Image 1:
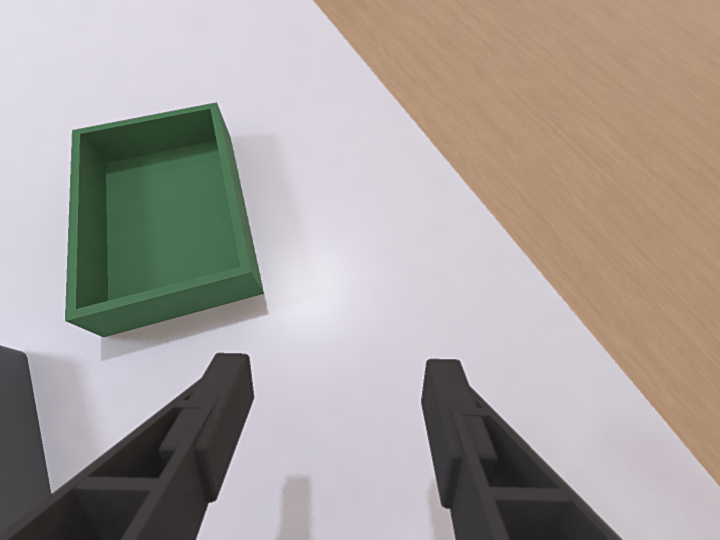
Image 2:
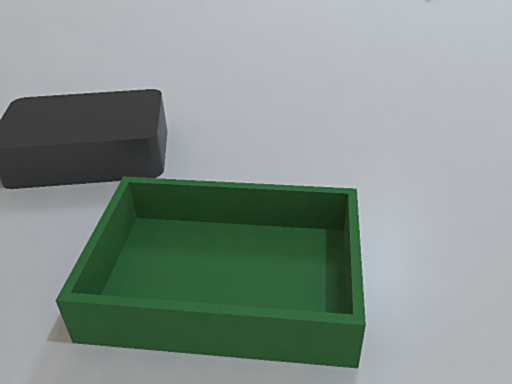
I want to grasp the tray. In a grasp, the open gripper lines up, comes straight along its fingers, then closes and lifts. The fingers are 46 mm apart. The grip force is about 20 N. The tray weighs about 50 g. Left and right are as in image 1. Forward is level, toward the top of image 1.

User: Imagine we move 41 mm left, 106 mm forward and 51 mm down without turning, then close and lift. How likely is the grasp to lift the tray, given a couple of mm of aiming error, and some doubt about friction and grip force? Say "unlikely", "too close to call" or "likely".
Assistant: likely
